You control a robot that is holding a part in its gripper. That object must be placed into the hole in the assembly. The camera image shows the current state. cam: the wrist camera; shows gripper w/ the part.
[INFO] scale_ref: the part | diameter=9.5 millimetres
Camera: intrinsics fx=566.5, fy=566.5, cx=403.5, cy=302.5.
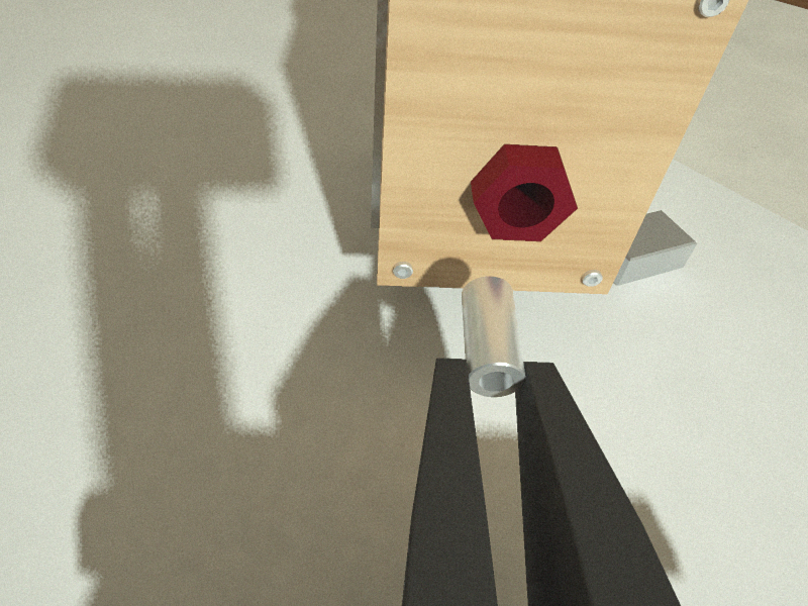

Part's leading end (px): [487, 294]
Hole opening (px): [526, 206]
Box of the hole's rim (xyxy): [498, 182, 554, 227]
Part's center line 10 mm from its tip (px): [491, 336]
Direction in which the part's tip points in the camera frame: [0.02, -0.73, 0.68]
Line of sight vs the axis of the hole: 39°
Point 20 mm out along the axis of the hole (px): [545, 284]
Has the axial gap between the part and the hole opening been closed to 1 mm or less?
No
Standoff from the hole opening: 10.5 mm
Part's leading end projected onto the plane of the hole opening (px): [481, 256]
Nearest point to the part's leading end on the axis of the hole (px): [535, 244]
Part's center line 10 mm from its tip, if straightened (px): [493, 336]
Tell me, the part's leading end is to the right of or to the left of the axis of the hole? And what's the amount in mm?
10.0 mm left
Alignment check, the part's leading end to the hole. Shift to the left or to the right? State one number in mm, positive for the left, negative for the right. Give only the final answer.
-10.0
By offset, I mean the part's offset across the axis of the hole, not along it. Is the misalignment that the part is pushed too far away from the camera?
Yes
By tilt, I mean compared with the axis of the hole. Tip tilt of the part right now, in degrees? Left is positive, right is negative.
-2°
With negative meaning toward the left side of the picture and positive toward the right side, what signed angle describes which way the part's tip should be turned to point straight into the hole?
-2°
